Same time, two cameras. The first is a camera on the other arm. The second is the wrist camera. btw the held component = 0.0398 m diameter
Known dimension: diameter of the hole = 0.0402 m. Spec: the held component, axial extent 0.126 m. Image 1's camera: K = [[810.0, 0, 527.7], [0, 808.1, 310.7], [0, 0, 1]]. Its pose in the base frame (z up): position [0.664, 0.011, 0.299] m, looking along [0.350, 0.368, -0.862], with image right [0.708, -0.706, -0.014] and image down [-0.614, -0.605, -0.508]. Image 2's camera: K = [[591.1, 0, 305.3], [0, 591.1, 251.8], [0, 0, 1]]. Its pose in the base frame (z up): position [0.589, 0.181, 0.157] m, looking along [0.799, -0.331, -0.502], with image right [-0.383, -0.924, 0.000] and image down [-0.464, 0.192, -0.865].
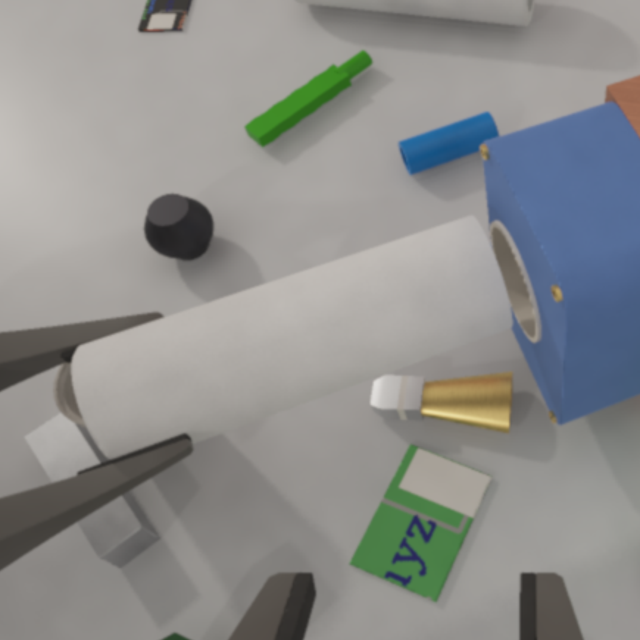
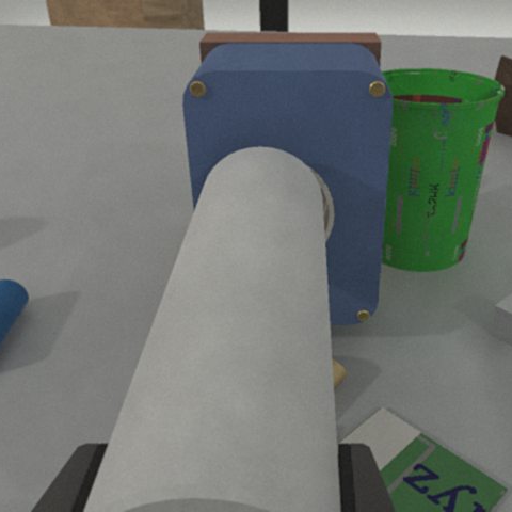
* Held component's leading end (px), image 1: x=490, y=272
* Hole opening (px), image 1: x=513, y=282
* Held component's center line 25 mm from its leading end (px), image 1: x=418, y=297
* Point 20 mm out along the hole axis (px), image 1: x=457, y=302
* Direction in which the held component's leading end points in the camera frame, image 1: [0.92, -0.33, 0.18]
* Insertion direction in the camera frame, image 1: [0.92, -0.33, 0.18]
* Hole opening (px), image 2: x=271, y=215
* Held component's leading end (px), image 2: x=262, y=204
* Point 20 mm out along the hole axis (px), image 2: x=267, y=243
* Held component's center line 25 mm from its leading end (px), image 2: x=257, y=241
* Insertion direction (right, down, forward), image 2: [0.00, -0.50, 0.86]
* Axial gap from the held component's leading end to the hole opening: 7.1 mm
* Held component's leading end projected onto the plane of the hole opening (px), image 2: x=263, y=195
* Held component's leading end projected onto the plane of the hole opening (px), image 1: x=509, y=265
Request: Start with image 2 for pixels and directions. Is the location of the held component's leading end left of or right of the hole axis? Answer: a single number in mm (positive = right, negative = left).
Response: -3.3
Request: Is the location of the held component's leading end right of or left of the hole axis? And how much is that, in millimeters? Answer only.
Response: Left, 3.3 mm
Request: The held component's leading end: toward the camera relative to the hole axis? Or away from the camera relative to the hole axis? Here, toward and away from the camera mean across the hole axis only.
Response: Toward
